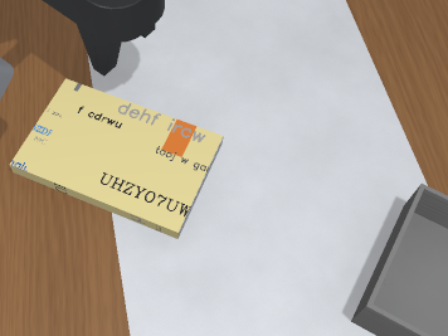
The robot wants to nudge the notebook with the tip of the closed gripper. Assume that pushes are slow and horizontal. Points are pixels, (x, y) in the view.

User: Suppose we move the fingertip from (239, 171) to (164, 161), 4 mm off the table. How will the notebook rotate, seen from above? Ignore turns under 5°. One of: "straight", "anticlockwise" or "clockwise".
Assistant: straight
